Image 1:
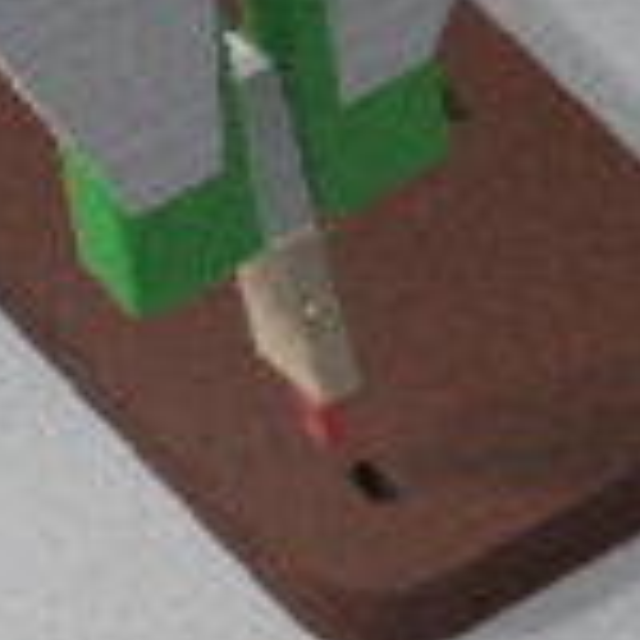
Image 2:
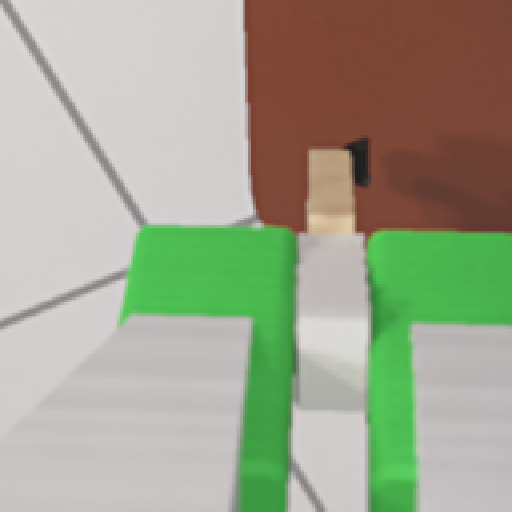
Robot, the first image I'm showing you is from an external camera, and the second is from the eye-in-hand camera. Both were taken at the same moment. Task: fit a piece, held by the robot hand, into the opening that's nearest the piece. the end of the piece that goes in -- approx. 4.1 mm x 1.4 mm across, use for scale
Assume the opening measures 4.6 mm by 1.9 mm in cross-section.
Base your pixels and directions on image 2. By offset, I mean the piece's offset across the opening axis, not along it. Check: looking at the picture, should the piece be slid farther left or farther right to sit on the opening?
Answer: Farther right
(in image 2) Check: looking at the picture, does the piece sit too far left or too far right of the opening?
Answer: Too far left
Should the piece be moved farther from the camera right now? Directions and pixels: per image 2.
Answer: Yes
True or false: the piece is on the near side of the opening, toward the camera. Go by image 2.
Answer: True
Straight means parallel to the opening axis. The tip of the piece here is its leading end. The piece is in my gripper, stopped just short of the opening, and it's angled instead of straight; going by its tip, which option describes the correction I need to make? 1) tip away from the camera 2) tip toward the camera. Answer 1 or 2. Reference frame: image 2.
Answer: 2
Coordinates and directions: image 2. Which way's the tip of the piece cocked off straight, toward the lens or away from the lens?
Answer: Away
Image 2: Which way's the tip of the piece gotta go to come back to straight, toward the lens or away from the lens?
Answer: Toward
